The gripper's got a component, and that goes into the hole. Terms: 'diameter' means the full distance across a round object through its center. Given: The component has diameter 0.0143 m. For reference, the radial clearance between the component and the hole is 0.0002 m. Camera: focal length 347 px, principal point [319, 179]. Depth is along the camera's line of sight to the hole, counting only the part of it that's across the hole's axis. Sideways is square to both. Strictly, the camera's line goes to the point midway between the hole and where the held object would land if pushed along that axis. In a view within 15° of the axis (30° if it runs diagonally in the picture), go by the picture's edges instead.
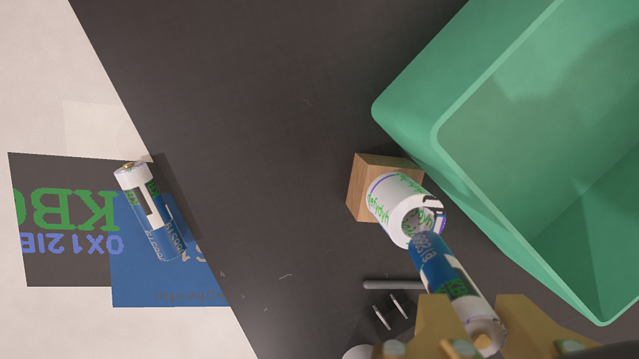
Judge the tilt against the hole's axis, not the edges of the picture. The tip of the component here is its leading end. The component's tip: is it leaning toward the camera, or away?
away
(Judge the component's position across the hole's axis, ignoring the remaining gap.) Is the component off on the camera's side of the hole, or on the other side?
the other side
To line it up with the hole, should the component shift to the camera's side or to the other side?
the camera's side
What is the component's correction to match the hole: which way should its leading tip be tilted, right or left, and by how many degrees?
Left, 7 degrees
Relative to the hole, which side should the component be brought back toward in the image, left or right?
Right
